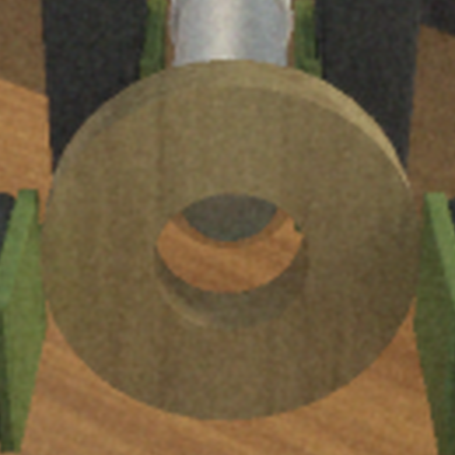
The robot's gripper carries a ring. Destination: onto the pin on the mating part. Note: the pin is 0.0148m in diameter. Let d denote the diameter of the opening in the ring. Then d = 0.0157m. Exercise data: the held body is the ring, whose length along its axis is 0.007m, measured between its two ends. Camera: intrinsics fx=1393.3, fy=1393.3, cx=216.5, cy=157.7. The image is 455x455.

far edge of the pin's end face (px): [228, 241]
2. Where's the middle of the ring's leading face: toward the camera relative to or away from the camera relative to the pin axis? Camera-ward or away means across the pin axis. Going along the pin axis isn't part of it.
away
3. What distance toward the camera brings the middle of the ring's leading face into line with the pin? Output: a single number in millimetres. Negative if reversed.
1.8
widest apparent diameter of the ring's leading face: 364 px
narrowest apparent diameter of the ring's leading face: 320 px
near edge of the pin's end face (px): [229, 151]
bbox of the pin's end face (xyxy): [178, 151, 278, 241]
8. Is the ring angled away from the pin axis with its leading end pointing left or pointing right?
left
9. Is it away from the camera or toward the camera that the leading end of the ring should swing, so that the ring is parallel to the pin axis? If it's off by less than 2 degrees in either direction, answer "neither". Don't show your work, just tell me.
neither
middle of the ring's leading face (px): [228, 228]
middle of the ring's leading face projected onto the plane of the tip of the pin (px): [228, 212]
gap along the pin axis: 3.6 mm
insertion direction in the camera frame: [0.01, -0.43, 0.90]
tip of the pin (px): [228, 197]
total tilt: 2 degrees
